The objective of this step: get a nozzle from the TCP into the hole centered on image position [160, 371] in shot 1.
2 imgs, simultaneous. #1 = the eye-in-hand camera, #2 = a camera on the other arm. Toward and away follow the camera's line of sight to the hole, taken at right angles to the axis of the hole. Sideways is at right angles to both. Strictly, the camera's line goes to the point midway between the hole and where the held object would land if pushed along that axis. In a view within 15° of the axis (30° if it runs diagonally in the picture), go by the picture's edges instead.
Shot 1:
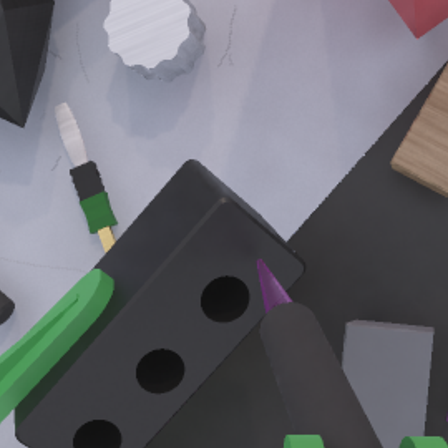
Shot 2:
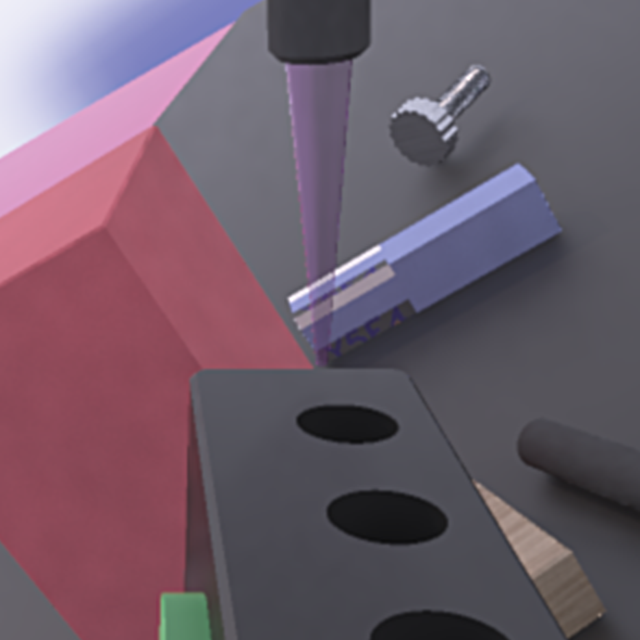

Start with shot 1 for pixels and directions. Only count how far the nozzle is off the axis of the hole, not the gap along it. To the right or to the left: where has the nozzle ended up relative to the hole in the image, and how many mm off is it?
To the right, 31.4 mm
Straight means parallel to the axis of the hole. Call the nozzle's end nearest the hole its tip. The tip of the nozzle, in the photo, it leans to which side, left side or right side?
right
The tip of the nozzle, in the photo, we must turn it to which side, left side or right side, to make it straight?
left
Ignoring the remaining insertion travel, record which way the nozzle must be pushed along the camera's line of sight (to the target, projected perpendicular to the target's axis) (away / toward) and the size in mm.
Away, 13.1 mm
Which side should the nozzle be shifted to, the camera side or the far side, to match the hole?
The far side, 13.1 mm.
